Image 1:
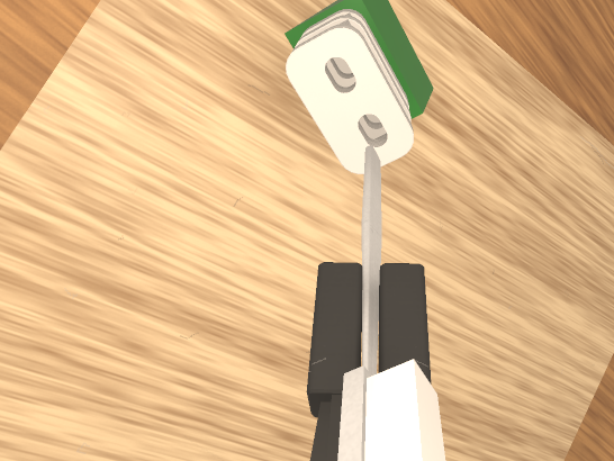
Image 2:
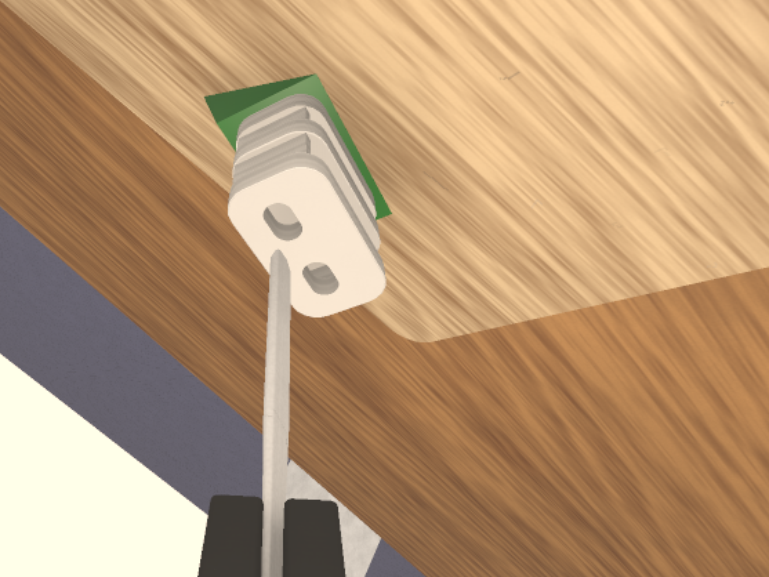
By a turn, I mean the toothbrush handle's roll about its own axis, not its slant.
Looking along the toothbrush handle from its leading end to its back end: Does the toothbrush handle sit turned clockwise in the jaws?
yes
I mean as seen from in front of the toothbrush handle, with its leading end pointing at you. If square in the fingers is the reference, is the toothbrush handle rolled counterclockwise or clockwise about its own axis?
clockwise
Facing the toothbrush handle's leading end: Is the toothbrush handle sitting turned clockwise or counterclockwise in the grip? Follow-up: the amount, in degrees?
clockwise, 29°
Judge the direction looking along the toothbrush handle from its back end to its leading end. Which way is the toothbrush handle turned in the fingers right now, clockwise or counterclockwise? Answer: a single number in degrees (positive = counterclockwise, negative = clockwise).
29
